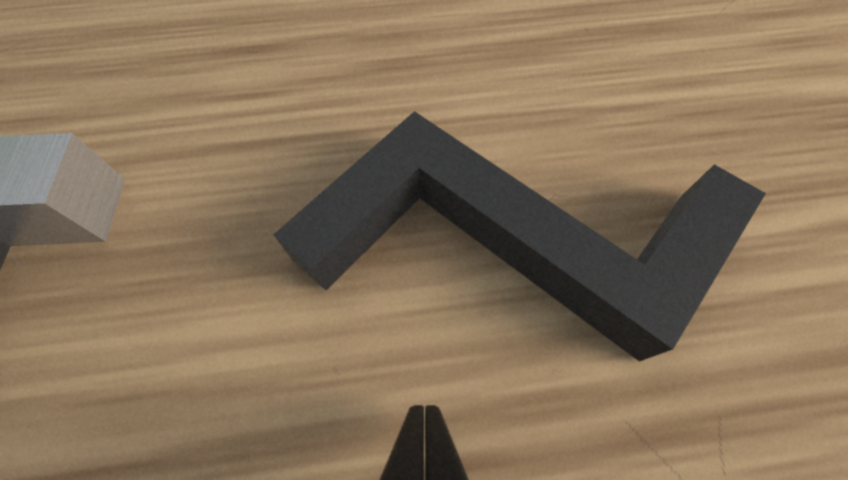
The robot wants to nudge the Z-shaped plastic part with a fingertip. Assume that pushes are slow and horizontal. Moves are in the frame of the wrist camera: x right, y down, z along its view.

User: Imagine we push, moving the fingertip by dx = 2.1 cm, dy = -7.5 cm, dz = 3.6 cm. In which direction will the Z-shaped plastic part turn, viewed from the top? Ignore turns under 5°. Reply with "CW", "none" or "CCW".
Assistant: CW
